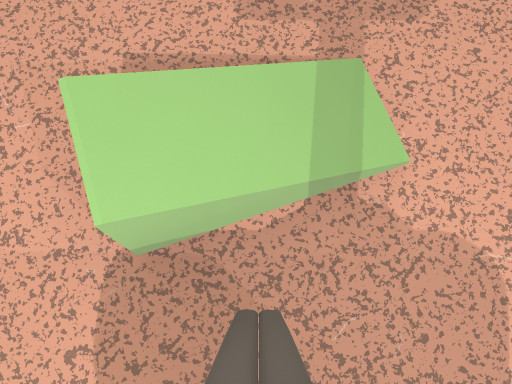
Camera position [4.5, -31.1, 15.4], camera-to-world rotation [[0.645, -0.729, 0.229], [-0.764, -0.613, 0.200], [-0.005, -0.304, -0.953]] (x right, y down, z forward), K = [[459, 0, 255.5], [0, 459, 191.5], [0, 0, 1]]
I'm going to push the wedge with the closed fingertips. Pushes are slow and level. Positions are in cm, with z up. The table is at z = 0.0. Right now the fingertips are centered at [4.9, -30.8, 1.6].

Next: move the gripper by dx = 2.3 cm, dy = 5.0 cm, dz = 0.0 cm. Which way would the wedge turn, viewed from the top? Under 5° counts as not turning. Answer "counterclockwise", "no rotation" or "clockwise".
clockwise

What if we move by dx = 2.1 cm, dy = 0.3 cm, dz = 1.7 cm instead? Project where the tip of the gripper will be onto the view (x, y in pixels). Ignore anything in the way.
[301, 251]
